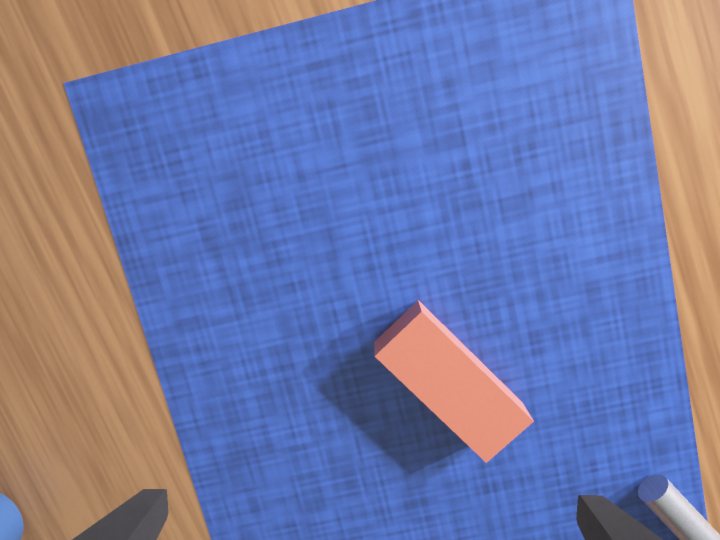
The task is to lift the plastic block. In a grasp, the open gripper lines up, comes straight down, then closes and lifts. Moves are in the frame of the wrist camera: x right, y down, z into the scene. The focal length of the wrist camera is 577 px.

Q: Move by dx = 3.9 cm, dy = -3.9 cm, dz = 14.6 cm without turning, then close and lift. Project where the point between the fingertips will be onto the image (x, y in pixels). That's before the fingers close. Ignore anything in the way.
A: (443, 308)

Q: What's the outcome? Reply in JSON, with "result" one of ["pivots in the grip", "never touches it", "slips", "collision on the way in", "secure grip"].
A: {"result": "slips"}

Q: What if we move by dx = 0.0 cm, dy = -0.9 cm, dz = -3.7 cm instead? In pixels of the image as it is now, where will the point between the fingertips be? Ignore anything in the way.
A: (374, 533)

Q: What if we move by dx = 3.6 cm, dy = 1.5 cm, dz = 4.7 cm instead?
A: (478, 491)

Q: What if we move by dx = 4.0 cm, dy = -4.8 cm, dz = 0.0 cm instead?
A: (531, 311)

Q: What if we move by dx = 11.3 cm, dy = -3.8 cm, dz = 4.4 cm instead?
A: (716, 331)

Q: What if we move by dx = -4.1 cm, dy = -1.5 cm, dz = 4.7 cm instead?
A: (243, 401)

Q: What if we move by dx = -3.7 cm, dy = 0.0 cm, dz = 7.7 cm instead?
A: (270, 422)

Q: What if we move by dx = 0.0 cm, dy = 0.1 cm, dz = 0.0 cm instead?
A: (370, 509)
